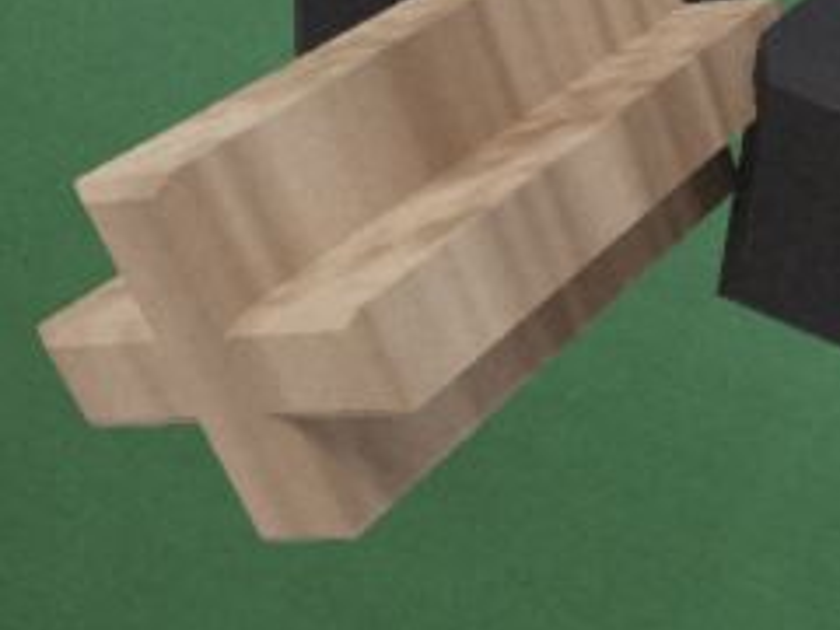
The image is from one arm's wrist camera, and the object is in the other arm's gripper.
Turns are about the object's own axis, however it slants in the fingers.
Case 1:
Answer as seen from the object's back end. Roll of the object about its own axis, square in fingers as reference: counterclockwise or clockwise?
Clockwise
